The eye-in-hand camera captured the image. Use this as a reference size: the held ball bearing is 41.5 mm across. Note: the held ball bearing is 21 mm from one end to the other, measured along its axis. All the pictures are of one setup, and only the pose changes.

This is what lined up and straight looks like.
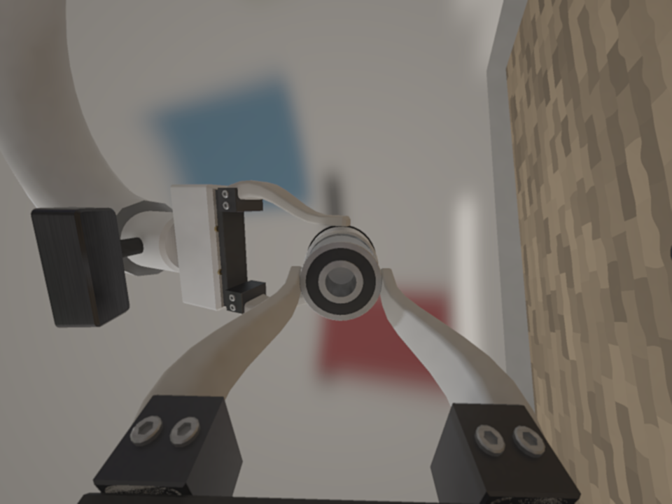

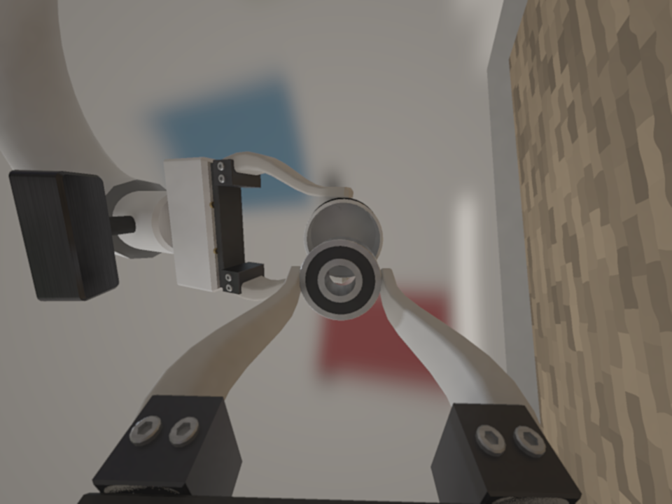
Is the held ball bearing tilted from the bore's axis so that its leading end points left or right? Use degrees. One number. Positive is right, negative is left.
3.4
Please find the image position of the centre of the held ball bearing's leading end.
[342, 272]
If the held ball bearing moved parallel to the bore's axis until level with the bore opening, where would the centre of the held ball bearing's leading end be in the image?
[342, 271]
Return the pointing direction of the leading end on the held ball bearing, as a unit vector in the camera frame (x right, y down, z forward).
[0.07, -0.13, 0.99]

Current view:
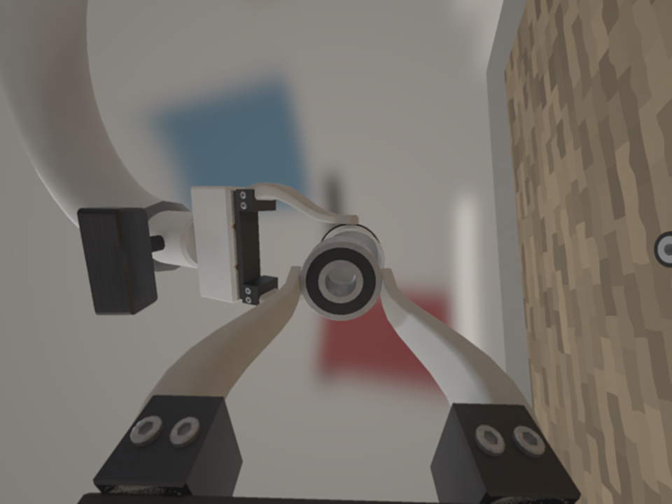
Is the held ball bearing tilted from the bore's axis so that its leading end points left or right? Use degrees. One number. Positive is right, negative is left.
0.2
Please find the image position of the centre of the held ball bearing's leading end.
[341, 271]
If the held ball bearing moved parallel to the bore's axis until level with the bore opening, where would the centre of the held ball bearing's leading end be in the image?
[341, 261]
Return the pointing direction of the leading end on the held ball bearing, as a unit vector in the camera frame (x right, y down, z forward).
[0.01, -0.18, 0.98]

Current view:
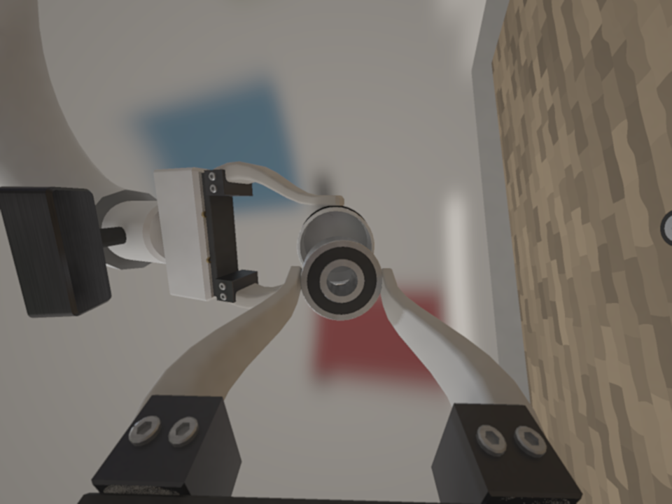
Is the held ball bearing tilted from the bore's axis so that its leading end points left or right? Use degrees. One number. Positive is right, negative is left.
-3.8
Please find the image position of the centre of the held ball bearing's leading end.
[338, 271]
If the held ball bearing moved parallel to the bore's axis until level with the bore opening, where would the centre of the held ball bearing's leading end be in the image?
[338, 269]
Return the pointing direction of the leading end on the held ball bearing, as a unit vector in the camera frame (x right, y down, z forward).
[-0.09, -0.16, 0.98]

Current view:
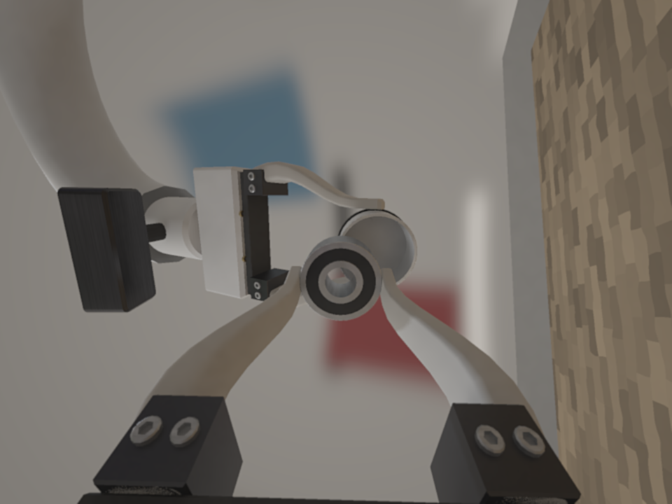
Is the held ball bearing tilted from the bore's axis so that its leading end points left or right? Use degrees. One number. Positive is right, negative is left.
-1.9
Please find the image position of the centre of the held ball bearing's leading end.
[341, 270]
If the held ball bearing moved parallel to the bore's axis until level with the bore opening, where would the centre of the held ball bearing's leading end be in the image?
[341, 270]
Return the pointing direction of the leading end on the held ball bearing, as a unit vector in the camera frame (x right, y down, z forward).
[0.01, -0.21, 0.98]

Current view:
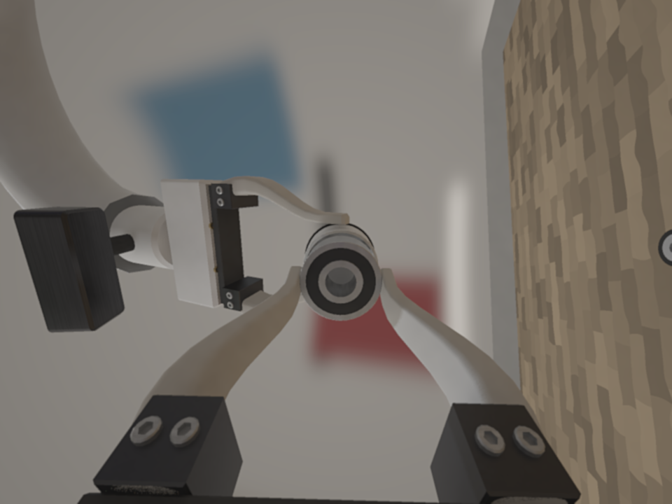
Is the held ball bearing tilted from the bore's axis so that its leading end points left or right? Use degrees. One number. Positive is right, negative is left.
1.5
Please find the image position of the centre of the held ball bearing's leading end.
[341, 271]
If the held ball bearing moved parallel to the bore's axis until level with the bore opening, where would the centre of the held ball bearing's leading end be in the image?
[340, 267]
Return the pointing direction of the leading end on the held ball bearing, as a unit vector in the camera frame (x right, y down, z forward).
[0.01, -0.20, 0.98]

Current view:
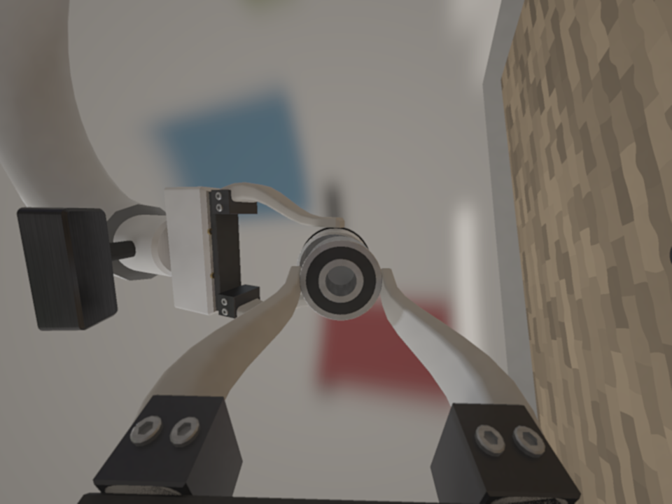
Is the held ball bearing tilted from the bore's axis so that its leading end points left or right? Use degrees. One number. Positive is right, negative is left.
-0.9
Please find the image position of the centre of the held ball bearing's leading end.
[340, 271]
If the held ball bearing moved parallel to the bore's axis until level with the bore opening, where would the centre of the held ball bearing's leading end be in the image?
[340, 270]
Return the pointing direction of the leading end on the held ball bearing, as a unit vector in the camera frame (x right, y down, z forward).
[-0.01, -0.15, 0.99]

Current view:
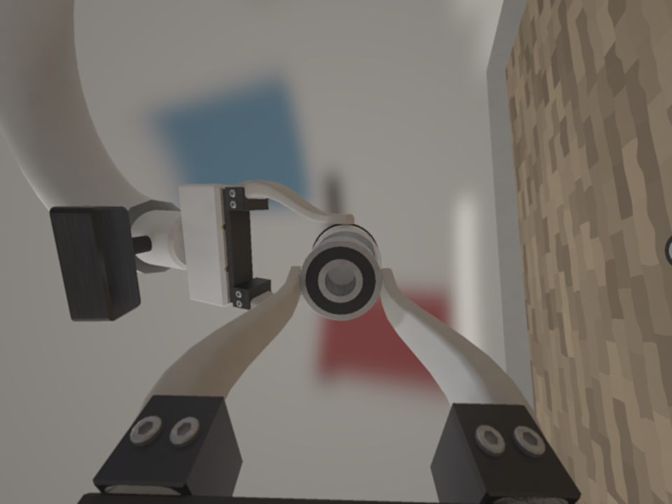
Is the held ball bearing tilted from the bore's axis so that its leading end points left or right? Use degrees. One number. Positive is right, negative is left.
1.6
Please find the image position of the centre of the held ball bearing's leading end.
[341, 271]
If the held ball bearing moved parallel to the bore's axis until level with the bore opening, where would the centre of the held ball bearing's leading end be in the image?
[341, 265]
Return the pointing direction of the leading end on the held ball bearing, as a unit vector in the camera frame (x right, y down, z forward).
[0.04, -0.15, 0.99]
